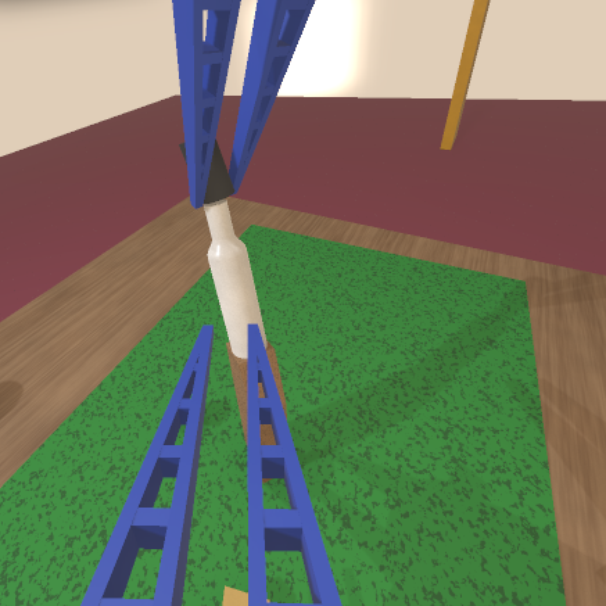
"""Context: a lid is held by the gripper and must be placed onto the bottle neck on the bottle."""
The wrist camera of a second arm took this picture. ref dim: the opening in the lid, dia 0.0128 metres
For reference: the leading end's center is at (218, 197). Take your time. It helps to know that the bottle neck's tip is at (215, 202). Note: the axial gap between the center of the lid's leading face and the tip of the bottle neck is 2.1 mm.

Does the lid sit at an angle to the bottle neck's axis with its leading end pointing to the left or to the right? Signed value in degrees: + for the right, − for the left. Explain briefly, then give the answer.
Leading end at (218, 197)
10 mm back along its center line: (211, 178)
If it were straight, that would be at (213, 177)
The difference has a component of 2.7 px to the left
At about 2.04 px/mm, that's 2.7 / 2.04 = 1.3 mm
Its back end leans asin(1.3 / 10) = 7° that way, so its leading end points to the right
Answer: 7
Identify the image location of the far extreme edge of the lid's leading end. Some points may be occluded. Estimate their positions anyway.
(217, 193)
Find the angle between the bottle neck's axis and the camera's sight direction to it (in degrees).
77°
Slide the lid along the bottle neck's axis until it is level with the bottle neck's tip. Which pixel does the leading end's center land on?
(219, 201)
